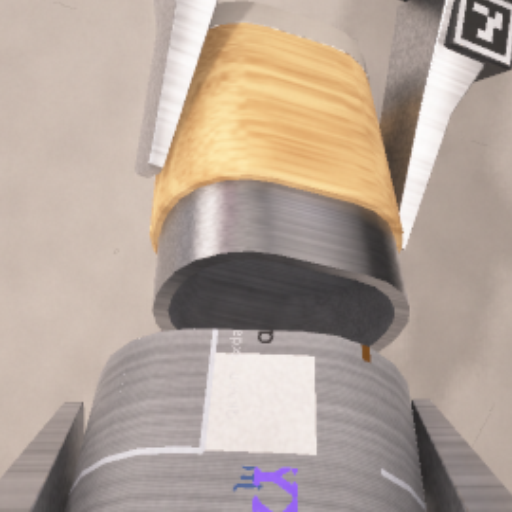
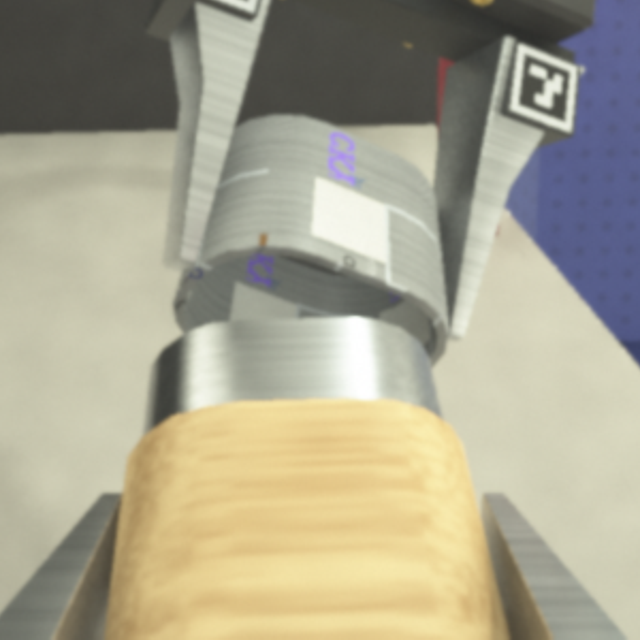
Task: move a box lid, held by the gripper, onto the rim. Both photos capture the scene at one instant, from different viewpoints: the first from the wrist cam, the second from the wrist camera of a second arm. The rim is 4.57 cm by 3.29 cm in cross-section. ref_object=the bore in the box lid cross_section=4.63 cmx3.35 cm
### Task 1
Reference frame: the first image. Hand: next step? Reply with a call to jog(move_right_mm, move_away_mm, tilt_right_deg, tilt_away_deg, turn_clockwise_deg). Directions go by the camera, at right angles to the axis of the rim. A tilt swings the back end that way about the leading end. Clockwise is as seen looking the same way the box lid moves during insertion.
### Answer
jog(5.5, -1.3, 4, 7, 25)
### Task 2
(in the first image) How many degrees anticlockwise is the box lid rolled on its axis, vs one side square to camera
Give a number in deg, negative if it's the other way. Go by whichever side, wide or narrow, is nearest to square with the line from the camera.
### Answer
4.4
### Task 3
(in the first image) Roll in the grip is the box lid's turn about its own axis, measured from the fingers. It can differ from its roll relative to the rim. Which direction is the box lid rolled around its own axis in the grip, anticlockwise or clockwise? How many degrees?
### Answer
2.6° anticlockwise
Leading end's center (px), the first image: [253, 402]
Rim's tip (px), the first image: [282, 315]
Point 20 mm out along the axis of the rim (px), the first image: [290, 439]
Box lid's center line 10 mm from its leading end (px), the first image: [249, 467]
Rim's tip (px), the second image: [290, 386]
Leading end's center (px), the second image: [310, 329]
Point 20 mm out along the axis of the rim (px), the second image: [285, 290]
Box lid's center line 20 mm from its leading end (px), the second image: [316, 243]
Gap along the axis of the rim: 14 mm
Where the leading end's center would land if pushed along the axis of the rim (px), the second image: [317, 398]
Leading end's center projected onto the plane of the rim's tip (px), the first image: [251, 320]
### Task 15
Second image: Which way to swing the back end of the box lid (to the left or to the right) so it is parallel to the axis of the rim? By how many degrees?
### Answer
7.2° left
